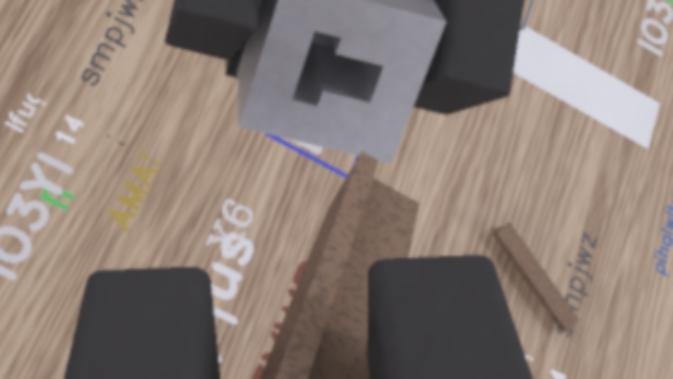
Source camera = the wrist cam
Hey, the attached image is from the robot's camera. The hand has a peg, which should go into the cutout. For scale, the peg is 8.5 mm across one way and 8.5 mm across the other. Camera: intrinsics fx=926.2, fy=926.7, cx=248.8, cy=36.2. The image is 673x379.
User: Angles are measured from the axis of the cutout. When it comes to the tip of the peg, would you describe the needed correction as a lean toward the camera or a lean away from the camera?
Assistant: Toward
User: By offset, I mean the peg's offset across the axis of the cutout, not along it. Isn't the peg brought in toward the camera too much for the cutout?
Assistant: No
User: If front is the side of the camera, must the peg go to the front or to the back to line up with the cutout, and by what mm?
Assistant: To the front, 9.0 mm.
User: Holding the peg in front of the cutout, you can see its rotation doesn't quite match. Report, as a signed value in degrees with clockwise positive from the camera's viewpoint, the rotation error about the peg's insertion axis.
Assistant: +8 degrees
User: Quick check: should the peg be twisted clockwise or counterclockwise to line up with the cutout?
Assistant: counterclockwise
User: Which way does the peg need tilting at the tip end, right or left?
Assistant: Left
